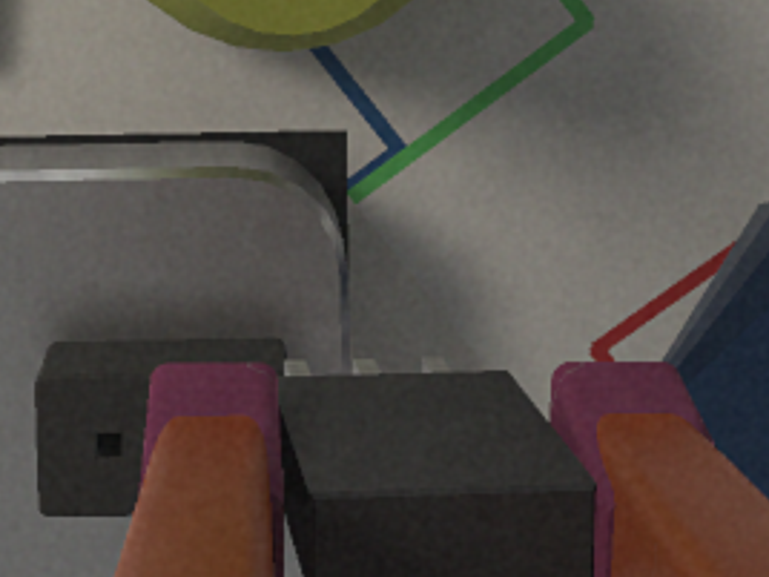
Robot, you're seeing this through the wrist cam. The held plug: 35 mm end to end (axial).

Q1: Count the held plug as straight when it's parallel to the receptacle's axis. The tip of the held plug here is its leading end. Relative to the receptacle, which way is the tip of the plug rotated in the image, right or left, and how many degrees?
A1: Left, 4.7 degrees

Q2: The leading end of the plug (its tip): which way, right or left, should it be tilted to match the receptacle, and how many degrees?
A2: Right, 4.7°

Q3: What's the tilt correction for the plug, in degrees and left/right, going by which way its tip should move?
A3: 4.7° right

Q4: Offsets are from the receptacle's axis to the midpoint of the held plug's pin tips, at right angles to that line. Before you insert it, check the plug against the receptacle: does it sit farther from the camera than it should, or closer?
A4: Closer

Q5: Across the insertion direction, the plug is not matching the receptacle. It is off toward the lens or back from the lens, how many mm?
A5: Toward the lens, 18.6 mm.

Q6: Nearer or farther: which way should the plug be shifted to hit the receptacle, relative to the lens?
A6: Farther

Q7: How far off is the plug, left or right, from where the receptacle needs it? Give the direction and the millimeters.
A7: 16.8 mm right

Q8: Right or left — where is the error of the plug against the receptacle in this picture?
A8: Right
